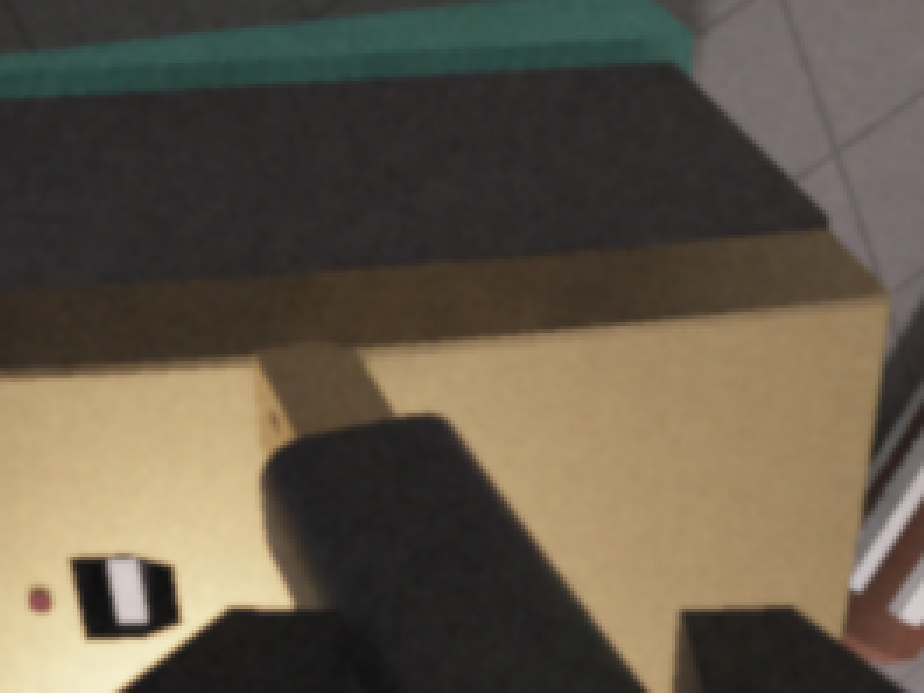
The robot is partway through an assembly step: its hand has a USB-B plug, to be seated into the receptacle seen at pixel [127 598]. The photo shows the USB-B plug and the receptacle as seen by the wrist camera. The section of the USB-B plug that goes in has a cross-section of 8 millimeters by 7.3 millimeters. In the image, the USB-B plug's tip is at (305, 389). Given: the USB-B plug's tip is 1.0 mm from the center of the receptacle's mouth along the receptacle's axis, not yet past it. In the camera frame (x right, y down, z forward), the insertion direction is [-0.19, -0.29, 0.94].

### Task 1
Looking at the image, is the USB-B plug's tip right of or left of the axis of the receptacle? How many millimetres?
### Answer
right, 13.4 mm

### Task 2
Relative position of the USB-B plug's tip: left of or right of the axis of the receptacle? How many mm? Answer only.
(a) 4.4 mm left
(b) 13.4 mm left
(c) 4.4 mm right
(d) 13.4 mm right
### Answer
d

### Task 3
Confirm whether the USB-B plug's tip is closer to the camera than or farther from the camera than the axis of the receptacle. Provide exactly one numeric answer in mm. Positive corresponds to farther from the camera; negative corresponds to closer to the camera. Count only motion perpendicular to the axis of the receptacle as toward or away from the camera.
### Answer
-19.6

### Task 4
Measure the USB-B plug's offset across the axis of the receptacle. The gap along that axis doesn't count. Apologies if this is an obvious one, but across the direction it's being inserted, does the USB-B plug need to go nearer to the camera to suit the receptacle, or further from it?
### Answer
further

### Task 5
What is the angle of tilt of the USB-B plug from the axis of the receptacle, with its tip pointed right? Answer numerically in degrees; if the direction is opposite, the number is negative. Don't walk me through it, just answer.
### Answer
-13

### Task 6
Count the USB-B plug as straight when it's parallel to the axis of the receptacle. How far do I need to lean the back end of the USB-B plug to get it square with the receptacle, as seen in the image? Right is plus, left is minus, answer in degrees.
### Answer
-13°

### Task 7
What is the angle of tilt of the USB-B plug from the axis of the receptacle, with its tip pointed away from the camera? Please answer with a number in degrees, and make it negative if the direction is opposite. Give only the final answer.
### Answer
-1
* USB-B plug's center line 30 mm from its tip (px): (467, 668)
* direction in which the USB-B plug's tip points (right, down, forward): [-0.40, -0.31, 0.86]
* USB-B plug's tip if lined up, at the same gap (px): (127, 606)
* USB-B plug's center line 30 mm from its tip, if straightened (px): (346, 673)
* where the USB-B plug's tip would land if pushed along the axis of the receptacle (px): (304, 382)
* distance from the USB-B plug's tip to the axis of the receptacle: 23.7 mm
